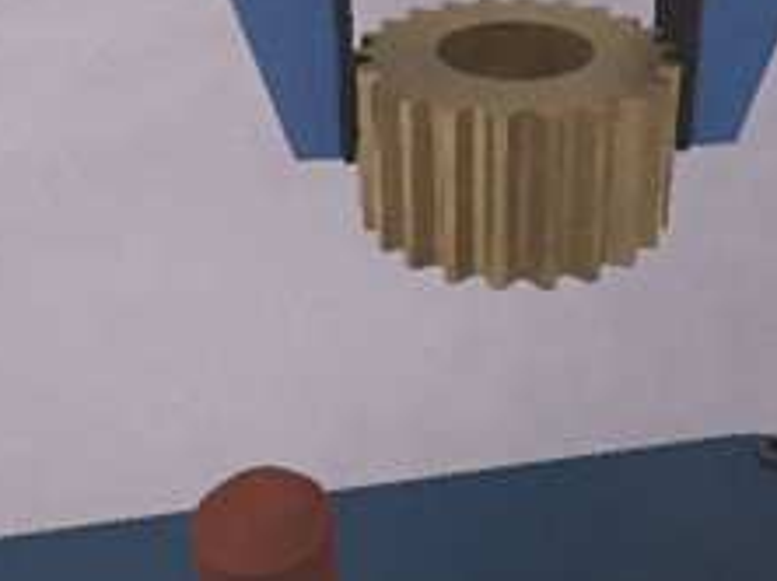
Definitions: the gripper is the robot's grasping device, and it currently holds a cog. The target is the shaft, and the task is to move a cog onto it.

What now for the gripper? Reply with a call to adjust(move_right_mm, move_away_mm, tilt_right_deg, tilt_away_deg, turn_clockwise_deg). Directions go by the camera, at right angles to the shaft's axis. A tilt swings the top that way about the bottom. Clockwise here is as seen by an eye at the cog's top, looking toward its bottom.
adjust(-21.3, -22.8, 0, 1, 0)
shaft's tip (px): (259, 497)
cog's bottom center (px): (512, 203)
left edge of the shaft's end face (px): (214, 499)
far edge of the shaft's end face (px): (263, 466)
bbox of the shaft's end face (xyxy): [214, 466, 304, 531]
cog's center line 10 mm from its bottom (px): (513, 102)
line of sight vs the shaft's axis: 48.0°
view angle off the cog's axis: 60.1°
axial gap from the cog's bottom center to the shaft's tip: 11 mm
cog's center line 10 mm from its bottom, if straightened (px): (512, 100)
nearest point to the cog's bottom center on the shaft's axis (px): (247, 373)
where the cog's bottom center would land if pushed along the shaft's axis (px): (511, 307)
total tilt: 1.6°
